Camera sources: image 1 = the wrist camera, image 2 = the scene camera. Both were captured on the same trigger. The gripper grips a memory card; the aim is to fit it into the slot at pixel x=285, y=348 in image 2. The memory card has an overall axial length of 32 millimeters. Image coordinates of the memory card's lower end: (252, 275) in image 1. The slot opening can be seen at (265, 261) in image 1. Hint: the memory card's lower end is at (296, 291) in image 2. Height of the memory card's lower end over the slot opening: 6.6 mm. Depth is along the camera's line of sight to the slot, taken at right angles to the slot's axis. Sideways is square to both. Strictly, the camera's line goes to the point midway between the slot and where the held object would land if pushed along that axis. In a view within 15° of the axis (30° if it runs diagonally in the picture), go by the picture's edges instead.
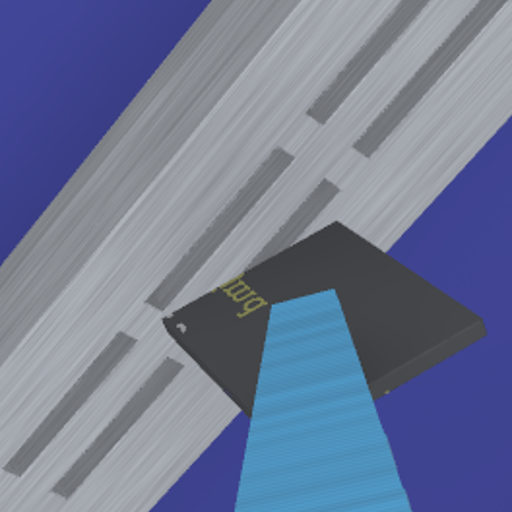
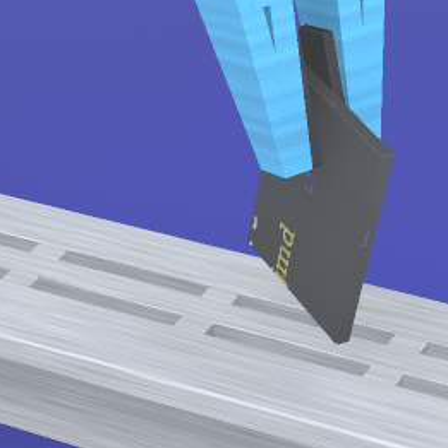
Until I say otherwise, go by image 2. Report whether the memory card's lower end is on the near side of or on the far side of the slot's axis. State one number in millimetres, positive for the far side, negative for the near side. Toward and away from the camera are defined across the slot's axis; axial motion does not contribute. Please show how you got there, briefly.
Image 2: leading end at (296, 291), slot at (285, 348)
Image 1: leading end at (252, 275), slot at (265, 261)
Let g be the gap along the axis, d the offset away from image 2's camera, and s the offset to the right in image 2
s ≈ 2.0 mm
In image 2 it looks 7.9 mm out along the axis: 0.8 g + 0.59 d = 7.9
In image 1 it looks 0.7 mm out along the axis: 0.61 g - 0.49 d - 0.63 s = 0.7
Solving: g = 6.7 mm, d = 4.3 mm
Answer: +4.3
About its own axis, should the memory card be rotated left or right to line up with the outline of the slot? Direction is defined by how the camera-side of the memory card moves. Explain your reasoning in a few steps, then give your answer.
Across its leading end, its midline runs from (290, 292) to (302, 289)
Matched to the slot, that would run from (293, 294) to (299, 287)
So it's rolled about 31° left
Answer: Right
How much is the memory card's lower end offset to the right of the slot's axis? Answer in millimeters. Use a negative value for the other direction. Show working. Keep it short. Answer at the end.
Leading end at (296, 291), slot at (285, 348)
Gap along the axis ≈ 6.6 mm
Pushed straight in, it lands at (298, 329)
Its miss has a component of 14.1 px right
Scale that way ≈ 7.12 px/mm
Offset = 14.1 / 7.12 = 2.0 mm
Answer: +2.0
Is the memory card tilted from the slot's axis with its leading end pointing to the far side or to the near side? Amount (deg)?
Far side, 5°
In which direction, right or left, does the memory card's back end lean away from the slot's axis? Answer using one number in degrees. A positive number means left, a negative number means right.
-12
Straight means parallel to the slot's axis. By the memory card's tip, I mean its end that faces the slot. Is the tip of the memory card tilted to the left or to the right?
The tip is tilted to the left.
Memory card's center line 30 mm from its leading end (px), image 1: (374, 378)
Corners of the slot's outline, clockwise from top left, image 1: (324, 179), (341, 190), (210, 338), (193, 329)
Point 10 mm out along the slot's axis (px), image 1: (291, 306)
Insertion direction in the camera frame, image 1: [-0.26, -0.60, 0.76]
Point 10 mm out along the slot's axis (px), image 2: (282, 289)
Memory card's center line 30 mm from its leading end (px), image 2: (334, 115)
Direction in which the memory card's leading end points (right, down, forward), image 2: [-0.16, 0.79, 0.59]
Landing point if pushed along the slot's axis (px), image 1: (235, 246)
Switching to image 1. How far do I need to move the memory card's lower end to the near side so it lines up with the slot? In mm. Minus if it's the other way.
-4.2
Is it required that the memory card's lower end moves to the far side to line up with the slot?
Yes
